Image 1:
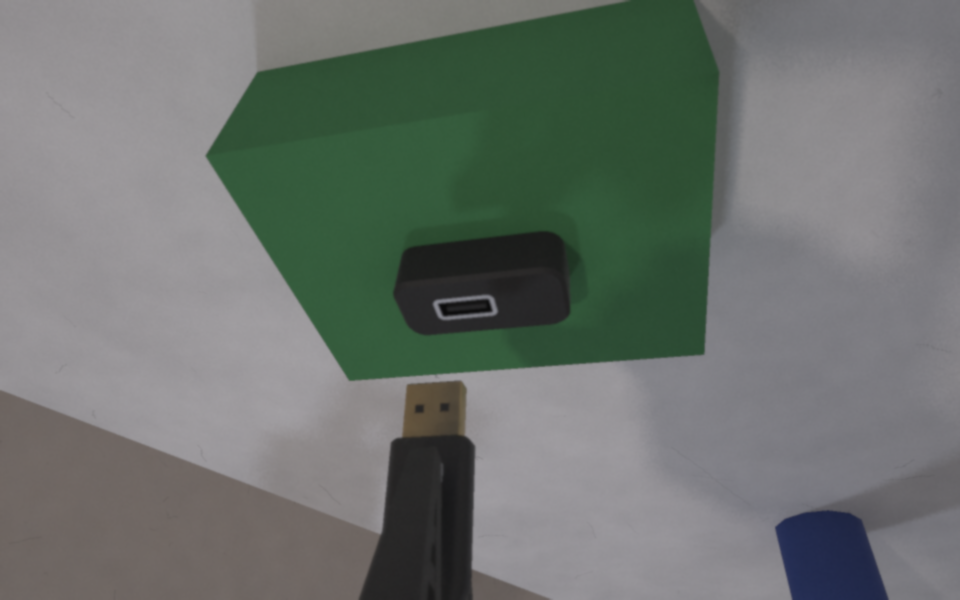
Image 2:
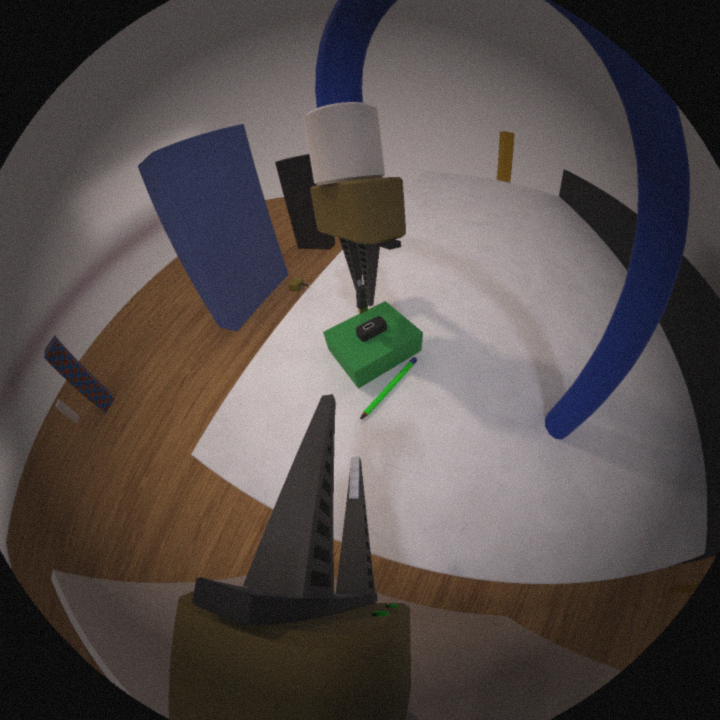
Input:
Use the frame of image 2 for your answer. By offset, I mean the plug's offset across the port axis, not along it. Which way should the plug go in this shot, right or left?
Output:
It should go right.

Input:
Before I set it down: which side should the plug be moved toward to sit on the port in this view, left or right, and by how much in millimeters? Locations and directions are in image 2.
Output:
Right, 4 millimeters

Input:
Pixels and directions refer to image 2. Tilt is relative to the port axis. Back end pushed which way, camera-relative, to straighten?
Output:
Away from the camera.

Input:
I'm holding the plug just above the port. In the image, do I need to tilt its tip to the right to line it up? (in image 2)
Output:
Yes

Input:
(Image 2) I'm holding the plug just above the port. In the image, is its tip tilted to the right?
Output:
No

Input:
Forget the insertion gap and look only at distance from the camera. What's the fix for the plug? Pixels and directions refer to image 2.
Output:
Move it toward the camera.

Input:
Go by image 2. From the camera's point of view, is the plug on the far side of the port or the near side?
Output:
The far side

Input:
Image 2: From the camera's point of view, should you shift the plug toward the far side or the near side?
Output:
The near side
